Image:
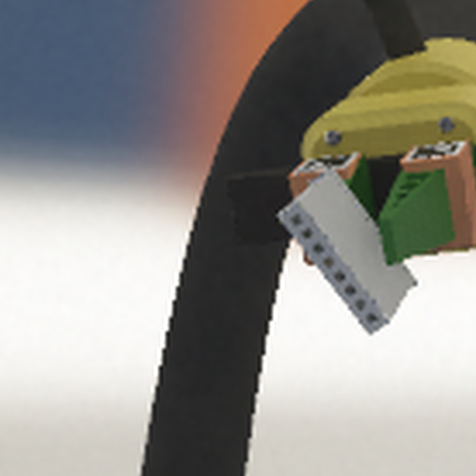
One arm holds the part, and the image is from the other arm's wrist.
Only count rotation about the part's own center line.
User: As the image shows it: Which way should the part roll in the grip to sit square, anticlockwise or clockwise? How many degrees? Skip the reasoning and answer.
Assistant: clockwise, 28°
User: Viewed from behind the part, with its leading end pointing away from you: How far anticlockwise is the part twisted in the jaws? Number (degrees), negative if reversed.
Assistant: -28
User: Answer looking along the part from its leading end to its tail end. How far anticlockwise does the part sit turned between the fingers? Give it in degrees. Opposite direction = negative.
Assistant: +28
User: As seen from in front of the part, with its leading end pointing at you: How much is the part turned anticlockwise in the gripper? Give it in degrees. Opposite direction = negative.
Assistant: +28
